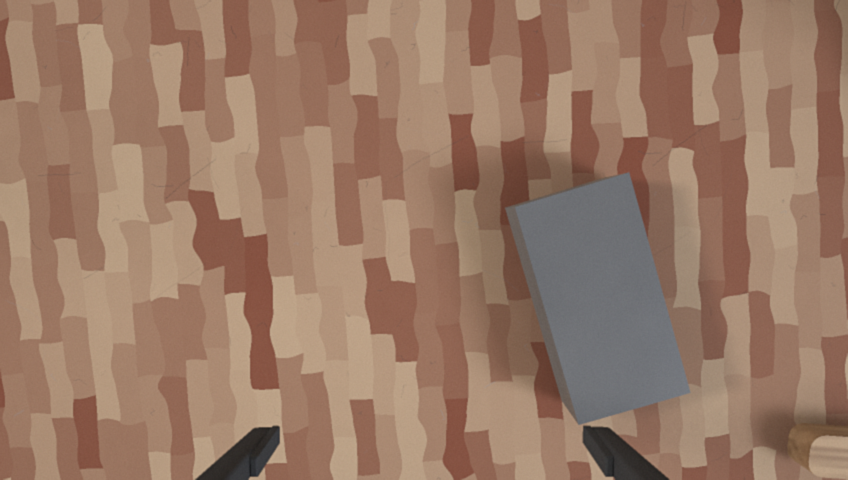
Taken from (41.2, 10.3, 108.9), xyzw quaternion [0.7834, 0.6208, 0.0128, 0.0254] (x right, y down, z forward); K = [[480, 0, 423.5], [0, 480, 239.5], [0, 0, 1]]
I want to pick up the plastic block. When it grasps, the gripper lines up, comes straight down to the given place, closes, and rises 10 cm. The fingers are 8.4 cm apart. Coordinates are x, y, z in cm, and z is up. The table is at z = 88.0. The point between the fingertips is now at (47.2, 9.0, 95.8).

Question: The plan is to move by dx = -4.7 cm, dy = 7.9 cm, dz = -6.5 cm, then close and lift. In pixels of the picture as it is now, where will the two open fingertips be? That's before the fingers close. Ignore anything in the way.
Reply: (489, 207) and (697, 205)

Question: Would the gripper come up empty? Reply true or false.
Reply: false

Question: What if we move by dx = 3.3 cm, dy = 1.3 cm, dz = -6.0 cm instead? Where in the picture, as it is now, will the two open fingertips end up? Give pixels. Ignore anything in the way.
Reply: (377, 436) and (584, 436)

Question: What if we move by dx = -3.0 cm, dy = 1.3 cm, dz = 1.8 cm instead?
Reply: (281, 336) and (634, 335)

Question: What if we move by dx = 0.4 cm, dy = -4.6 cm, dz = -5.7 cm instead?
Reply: (215, 403) and (425, 403)

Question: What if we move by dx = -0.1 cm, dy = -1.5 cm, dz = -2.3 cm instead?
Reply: (257, 408) and (513, 407)
